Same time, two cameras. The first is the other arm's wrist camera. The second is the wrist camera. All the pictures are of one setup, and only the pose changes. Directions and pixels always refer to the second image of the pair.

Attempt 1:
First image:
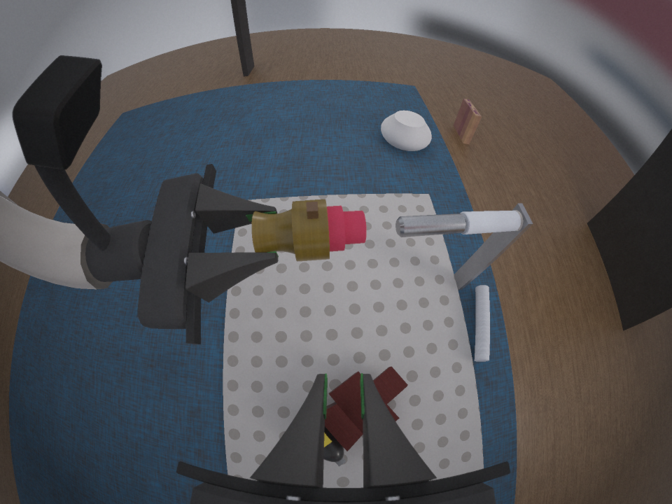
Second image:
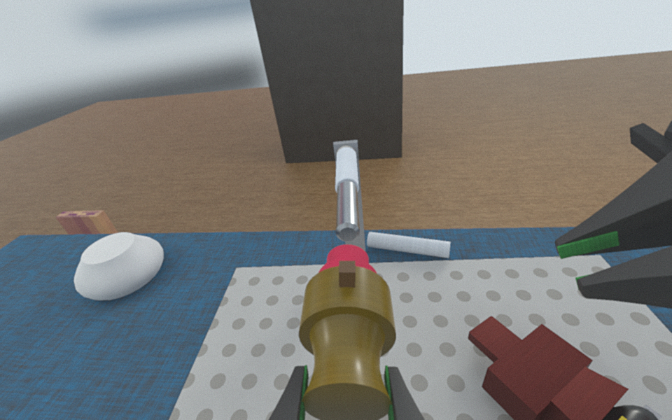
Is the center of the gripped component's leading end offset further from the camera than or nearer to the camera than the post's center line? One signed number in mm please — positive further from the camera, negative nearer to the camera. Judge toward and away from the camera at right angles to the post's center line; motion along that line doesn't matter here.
-3
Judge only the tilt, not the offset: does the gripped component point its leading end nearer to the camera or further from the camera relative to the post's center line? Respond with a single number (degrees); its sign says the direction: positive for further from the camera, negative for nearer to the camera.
0
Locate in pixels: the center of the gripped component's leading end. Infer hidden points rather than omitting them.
(347, 259)
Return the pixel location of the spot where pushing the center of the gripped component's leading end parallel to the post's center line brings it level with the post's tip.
(347, 230)

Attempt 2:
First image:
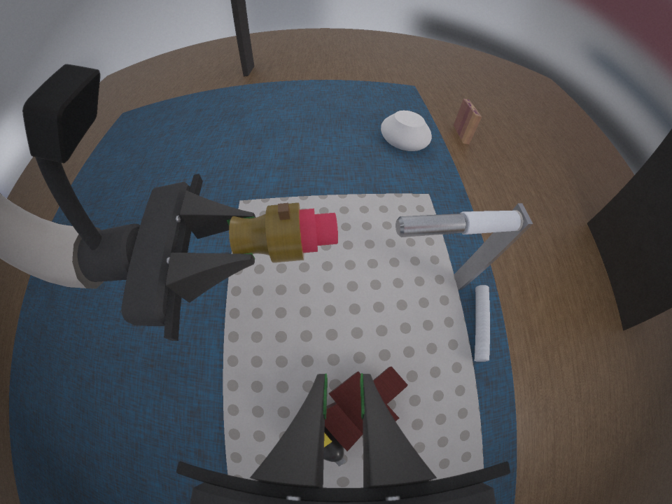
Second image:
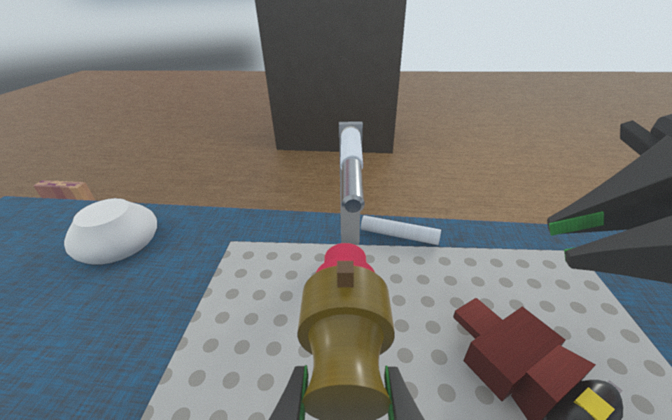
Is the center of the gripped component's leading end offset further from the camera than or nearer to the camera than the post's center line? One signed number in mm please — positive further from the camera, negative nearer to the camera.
+3
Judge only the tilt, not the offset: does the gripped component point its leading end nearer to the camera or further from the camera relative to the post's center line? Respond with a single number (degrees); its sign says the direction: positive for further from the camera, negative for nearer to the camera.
0
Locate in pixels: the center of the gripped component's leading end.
(345, 258)
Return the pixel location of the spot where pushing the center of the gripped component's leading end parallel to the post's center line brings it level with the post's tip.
(345, 210)
